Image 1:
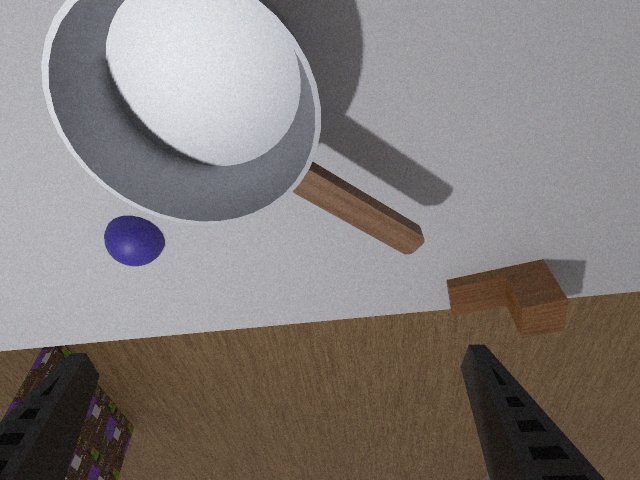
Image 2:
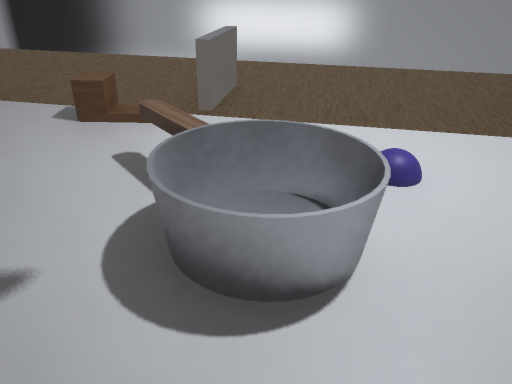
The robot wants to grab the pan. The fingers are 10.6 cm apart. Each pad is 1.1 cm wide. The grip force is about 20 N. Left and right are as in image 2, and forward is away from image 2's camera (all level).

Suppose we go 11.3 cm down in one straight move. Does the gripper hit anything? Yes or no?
No
